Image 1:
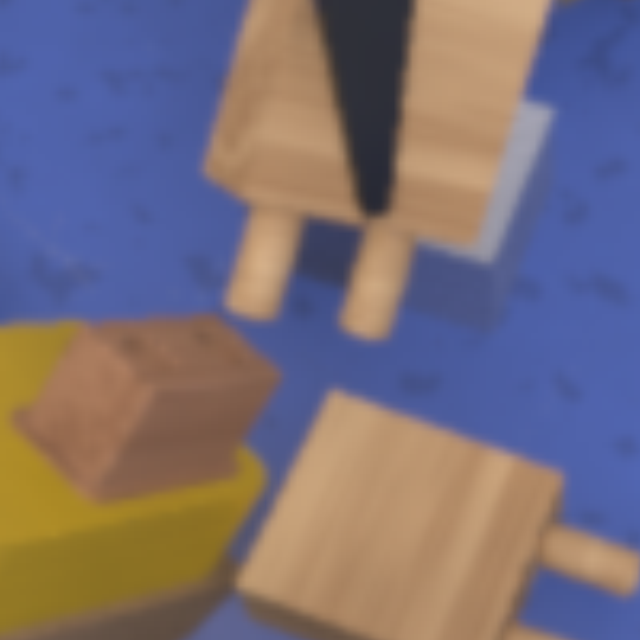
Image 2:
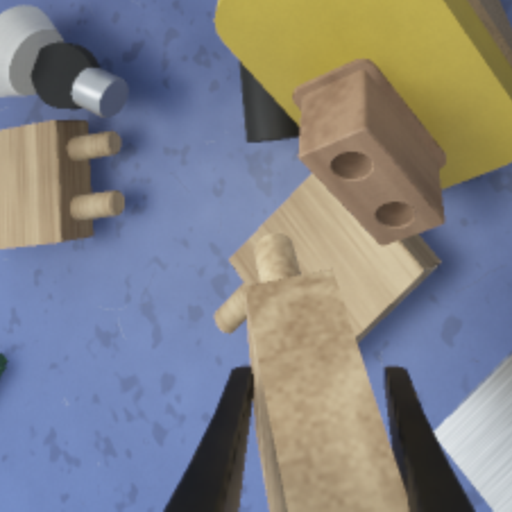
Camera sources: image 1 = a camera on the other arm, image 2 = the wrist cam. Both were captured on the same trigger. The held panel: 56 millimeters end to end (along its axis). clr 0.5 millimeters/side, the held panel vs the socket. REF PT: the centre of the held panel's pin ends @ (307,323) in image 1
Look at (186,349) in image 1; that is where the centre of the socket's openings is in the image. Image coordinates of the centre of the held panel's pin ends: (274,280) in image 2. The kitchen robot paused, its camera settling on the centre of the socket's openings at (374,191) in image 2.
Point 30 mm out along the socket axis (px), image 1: (288,181)
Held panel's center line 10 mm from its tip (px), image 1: (327,253)
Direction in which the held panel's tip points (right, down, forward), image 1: [-0.28, 0.95, 0.12]
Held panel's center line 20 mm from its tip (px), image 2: (296,372)
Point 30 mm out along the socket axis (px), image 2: (379,330)
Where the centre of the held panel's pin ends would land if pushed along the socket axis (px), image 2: (281,200)
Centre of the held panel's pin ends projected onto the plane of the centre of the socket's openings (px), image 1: (240,431)
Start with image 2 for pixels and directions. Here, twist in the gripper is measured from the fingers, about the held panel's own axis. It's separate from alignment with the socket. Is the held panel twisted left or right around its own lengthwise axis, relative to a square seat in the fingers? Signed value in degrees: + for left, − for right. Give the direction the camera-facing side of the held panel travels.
1
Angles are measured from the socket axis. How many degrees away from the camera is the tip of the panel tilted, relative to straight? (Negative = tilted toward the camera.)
9°
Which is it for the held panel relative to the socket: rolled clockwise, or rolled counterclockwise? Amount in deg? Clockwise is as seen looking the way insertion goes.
33° clockwise
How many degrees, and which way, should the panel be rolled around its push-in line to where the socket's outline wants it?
33° counterclockwise.
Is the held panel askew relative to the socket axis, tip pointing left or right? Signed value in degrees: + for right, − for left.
-15
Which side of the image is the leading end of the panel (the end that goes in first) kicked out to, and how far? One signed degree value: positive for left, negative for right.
15°
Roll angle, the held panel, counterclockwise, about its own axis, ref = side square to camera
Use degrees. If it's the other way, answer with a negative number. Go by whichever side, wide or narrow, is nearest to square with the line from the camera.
-7
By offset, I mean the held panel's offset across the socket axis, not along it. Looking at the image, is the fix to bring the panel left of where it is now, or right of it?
The fix is to bring it right.
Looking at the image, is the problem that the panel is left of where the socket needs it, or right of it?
It's left of it.
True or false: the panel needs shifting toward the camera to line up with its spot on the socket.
True
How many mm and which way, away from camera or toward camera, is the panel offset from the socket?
3.4 mm away from the camera.
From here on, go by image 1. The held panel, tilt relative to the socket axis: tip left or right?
Right
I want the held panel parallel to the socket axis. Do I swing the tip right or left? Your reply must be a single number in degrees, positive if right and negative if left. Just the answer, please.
-15
